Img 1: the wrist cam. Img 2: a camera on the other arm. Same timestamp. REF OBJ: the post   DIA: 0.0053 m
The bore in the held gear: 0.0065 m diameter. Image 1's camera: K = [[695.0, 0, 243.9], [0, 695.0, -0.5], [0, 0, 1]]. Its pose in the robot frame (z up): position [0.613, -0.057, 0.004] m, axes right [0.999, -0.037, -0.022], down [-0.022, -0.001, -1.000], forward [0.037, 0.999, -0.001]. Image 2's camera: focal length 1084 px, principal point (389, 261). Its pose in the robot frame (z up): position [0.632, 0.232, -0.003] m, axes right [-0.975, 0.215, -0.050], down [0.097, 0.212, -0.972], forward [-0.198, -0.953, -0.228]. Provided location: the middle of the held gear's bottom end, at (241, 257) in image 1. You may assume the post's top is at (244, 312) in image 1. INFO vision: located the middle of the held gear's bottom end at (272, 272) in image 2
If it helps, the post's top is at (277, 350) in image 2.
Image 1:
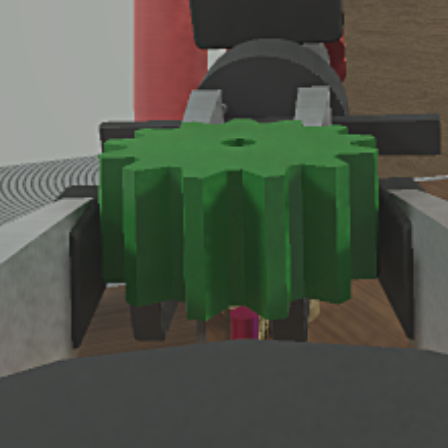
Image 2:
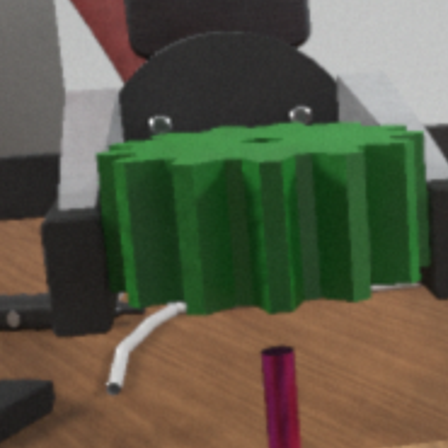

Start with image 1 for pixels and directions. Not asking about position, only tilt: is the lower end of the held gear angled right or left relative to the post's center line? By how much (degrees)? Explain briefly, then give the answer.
Lower end at (241, 257)
20 mm back along its center line: (238, 146)
If it were straight, that would be at (238, 146)
The difference has a component of 0.0 px left
At about 5.59 px/mm, that's 0.0 / 5.59 = 0.0 mm
Its top leans asin(0.0 / 20) = 0° that way
Final answer: 0°

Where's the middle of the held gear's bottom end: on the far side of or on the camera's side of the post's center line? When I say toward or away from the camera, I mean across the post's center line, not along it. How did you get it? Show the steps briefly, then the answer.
Image 1: lower end at (241, 257), post at (244, 312)
Image 2: lower end at (272, 272), post at (277, 350)
Let g be the gap along the axis, d the offset away from image 1's camera, and s the offset to the right in image 1
s ≈ -0.4 mm
In image 1 it looks 9.0 mm out along the axis: 0.91 g + 0.41 d = 9.0
In image 2 it looks 12.3 mm out along the axis: 0.95 g - 0.3 d - 0.02 s = 12.3
Solving: g = 11.7 mm, d = -4.0 mm
Final answer: Camera's side

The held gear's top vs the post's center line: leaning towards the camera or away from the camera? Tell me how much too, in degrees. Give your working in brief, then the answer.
If it were straight, the held gear would be seen about 70° from end-on
It's seen about 70° from end-on
Its top leans 70 - 70 = 0°
Final answer: 0°
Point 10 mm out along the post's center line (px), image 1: (243, 258)
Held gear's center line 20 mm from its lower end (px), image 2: (262, 144)
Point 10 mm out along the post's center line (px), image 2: (272, 288)
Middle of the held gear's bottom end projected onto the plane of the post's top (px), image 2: (277, 343)
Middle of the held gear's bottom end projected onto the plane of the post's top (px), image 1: (242, 322)

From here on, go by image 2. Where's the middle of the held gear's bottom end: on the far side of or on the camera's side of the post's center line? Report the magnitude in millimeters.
Far side, 4.0 mm

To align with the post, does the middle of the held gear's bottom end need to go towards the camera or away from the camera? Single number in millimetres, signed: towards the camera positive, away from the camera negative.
4.0
